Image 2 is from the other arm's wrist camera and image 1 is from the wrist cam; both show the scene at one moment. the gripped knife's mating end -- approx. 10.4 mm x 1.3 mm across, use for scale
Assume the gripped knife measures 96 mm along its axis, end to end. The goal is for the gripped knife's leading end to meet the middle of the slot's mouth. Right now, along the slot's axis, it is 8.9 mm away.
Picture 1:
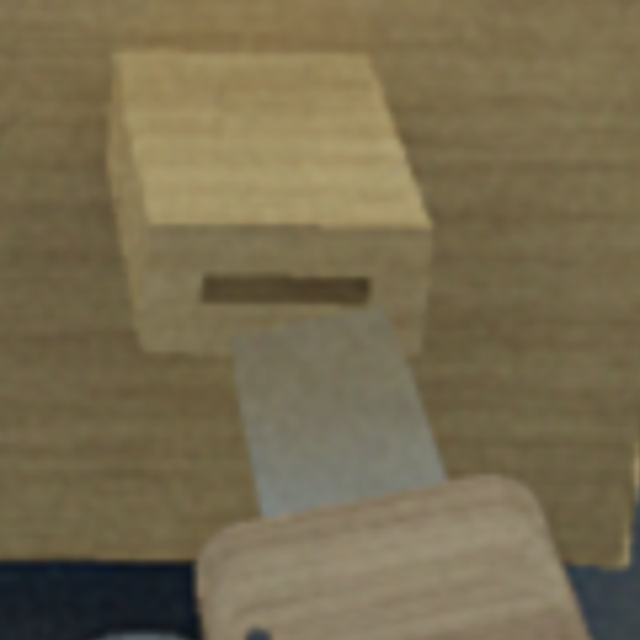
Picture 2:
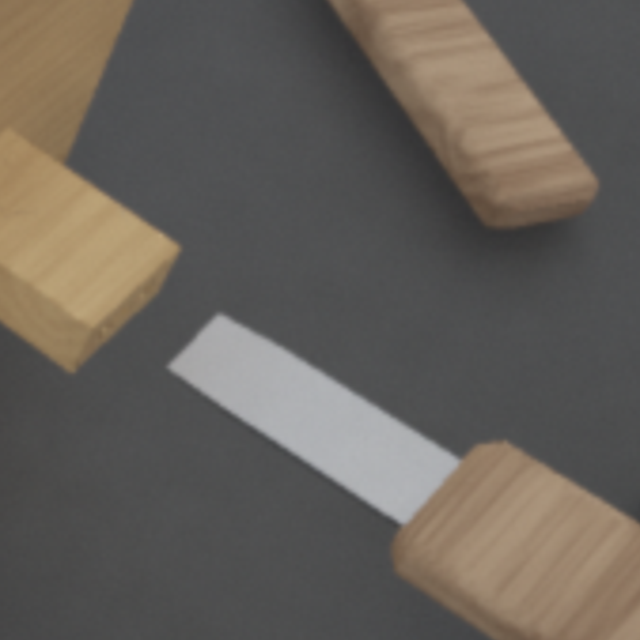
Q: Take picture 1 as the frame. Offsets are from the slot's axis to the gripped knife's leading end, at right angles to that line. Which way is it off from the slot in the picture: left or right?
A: Right
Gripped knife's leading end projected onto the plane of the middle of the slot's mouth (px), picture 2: x=132, y=298
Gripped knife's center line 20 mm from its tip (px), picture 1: x=344, y=461
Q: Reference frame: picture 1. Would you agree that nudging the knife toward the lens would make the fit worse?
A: Yes
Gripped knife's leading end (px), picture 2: x=193, y=342
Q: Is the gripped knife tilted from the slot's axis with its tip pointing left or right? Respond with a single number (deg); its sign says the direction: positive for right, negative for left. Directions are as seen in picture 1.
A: 0
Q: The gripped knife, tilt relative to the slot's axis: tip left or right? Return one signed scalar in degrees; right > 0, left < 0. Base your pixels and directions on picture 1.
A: 0
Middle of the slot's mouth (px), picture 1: x=285, y=290
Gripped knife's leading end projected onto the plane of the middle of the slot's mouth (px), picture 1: x=289, y=258
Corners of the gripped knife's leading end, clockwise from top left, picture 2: x=218, y=313, x=218, y=316, x=167, y=370, x=167, y=367
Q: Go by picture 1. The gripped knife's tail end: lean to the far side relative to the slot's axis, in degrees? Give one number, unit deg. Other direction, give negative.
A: -7
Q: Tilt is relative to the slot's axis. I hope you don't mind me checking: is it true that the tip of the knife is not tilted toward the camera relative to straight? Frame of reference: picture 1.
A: Yes
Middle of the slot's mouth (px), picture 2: x=125, y=310
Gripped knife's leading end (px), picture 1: x=307, y=326
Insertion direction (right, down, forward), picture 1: [-0.03, -0.41, 0.91]
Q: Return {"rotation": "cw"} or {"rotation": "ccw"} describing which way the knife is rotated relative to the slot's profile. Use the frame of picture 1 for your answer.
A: {"rotation": "ccw"}
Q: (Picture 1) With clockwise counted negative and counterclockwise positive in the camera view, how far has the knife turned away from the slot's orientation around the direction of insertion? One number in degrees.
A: +15°
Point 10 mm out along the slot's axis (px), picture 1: x=306, y=367
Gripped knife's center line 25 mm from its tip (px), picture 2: x=380, y=462
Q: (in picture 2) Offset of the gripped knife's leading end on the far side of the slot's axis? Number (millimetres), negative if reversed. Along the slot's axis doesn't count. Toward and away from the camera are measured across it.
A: -1.7
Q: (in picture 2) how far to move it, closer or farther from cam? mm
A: farther, 1.7 mm
